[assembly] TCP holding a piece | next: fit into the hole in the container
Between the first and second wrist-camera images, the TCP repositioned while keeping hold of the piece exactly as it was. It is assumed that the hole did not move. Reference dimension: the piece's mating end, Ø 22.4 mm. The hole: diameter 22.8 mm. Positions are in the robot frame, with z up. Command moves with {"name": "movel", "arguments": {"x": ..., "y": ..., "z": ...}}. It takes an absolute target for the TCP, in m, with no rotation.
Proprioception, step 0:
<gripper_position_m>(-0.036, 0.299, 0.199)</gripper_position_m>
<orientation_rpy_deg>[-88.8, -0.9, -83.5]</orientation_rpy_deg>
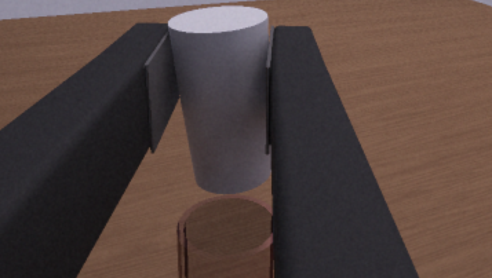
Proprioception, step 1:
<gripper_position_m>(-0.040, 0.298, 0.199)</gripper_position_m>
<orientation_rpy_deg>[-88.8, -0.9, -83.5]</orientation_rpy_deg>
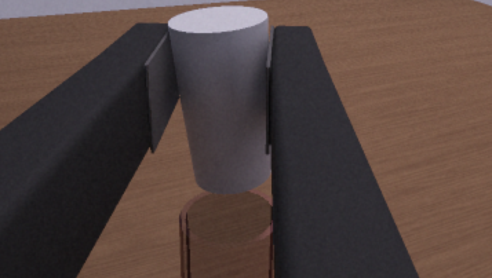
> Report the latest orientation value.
[-88.8, -0.9, -83.5]
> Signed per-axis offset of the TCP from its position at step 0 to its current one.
(-0.004, -0.001, 0.000)
